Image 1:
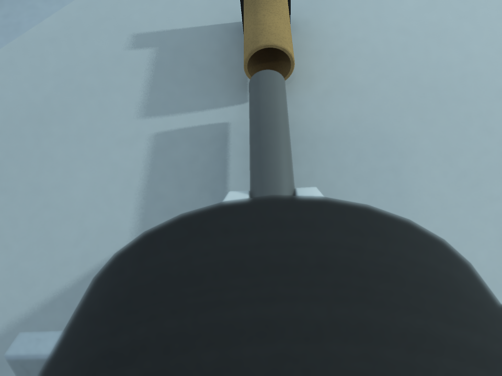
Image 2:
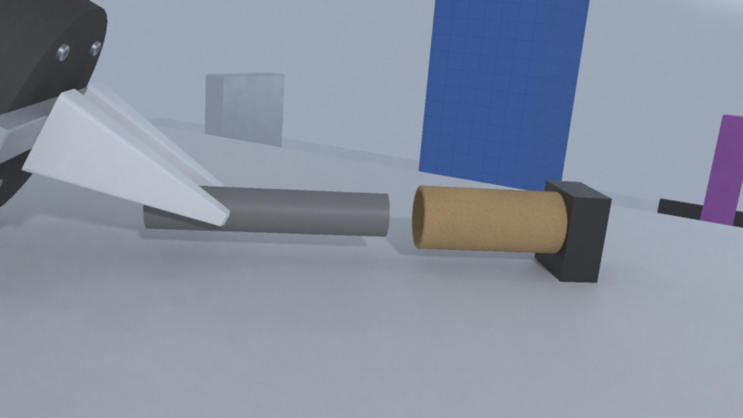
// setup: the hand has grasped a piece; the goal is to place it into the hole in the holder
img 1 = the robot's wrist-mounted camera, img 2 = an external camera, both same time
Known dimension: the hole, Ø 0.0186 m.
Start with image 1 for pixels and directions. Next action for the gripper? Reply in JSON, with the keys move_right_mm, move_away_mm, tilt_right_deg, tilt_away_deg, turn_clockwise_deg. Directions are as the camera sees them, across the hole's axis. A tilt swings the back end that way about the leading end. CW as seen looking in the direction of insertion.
{"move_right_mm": 1.3, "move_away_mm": -0.2, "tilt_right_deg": 0, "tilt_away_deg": 0, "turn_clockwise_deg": 0}
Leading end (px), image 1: (267, 84)
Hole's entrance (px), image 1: (269, 66)
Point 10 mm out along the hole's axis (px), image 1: (270, 82)
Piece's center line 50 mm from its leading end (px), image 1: (272, 186)
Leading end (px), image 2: (386, 215)
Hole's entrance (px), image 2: (418, 217)
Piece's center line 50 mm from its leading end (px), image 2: (237, 209)
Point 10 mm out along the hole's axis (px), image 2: (389, 215)
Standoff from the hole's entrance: 10.9 mm
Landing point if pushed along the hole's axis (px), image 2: (417, 216)
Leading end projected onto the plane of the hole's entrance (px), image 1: (266, 67)

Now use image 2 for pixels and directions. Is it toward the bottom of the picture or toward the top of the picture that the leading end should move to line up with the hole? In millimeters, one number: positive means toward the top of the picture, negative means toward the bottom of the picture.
-0.1
